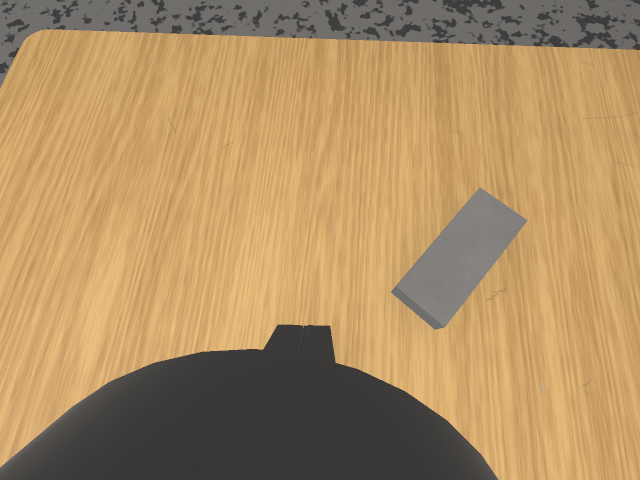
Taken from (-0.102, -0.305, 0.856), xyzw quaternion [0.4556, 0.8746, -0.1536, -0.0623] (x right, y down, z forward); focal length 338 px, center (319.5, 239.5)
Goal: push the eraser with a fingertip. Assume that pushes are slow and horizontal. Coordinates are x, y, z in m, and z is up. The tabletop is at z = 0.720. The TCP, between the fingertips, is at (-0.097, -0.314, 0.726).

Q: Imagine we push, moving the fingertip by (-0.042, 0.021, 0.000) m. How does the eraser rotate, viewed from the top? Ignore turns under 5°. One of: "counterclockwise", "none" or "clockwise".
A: none
